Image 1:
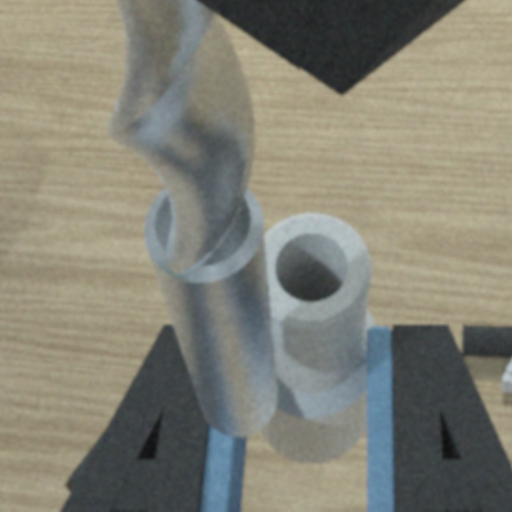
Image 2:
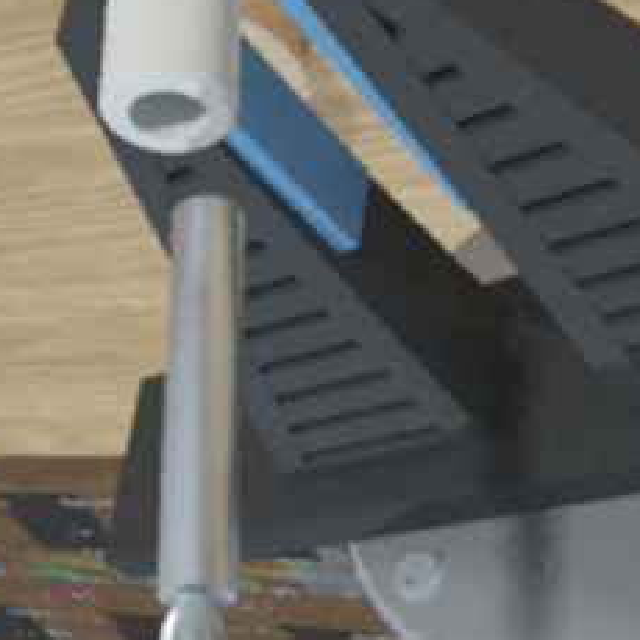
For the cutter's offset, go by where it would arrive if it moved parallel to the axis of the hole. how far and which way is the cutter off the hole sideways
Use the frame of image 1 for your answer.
6 mm left
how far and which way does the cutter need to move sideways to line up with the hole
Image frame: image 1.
6 mm right
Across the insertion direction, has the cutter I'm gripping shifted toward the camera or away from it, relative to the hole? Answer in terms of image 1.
It has shifted toward the camera.
